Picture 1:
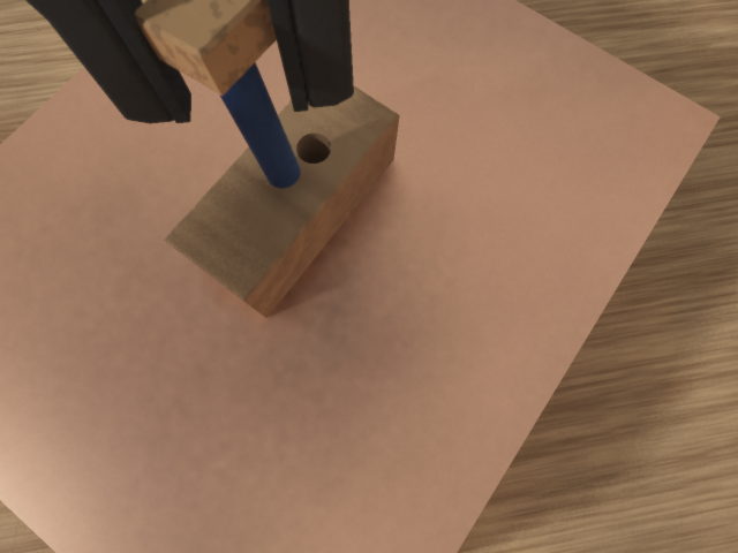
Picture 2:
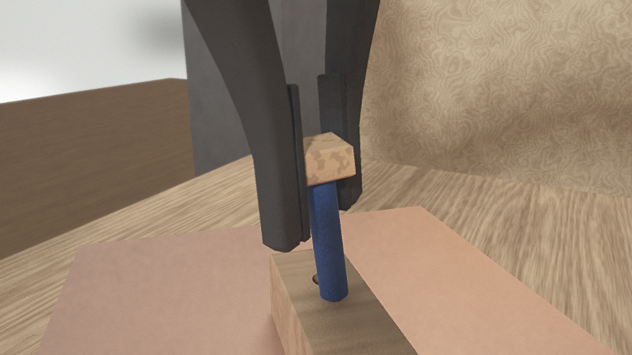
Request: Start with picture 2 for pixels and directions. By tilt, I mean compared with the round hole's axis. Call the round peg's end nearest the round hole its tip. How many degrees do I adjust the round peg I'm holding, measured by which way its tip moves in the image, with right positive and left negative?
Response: -7.4°

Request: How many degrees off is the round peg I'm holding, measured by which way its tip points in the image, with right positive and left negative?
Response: 7.4°

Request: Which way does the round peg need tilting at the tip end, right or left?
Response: Left

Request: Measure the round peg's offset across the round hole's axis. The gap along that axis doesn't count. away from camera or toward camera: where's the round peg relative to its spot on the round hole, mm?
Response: toward camera, 7.9 mm

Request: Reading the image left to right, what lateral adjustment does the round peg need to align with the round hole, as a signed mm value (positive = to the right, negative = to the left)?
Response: -2.1 mm

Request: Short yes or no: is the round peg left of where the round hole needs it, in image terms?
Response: No

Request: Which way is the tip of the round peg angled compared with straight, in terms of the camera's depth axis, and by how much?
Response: Away from the camera, 2.0°
